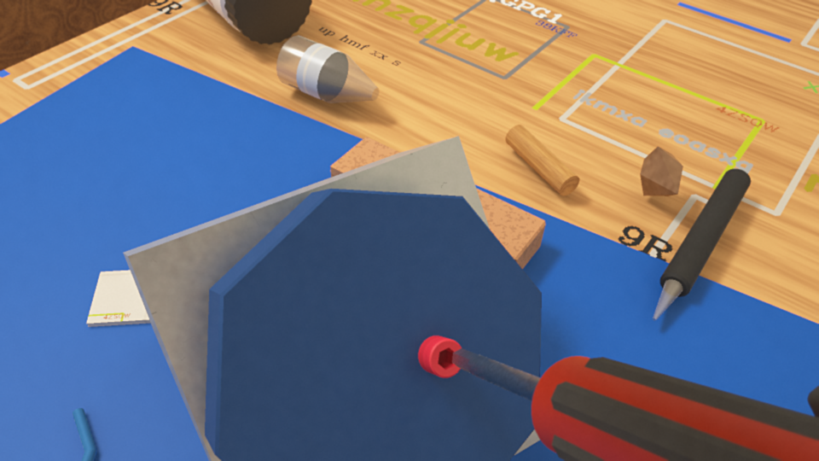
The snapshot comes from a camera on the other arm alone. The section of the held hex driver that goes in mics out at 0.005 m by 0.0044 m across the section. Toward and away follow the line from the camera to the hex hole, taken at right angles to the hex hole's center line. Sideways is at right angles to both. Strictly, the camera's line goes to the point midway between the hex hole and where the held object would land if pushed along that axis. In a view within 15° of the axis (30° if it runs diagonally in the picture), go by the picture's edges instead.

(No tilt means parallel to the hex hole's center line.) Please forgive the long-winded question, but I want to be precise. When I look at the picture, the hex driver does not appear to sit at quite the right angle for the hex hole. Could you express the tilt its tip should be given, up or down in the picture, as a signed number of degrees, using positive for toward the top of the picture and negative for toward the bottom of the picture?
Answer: -2°

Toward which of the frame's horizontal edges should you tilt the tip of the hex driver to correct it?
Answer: Toward the bottom edge

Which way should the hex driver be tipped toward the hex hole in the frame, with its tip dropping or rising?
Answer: dropping

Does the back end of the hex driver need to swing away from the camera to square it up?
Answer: Yes

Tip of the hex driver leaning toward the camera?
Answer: No

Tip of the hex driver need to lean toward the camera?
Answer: Yes

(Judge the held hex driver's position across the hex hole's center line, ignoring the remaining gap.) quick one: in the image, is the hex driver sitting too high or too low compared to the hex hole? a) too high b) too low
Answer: a

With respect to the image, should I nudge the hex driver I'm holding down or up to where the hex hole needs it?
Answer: down

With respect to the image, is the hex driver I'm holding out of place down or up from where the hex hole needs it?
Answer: up

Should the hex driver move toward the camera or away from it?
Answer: toward

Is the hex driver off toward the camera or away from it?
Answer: away

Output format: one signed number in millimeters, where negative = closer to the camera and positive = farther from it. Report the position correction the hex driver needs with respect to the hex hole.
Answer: -1.0
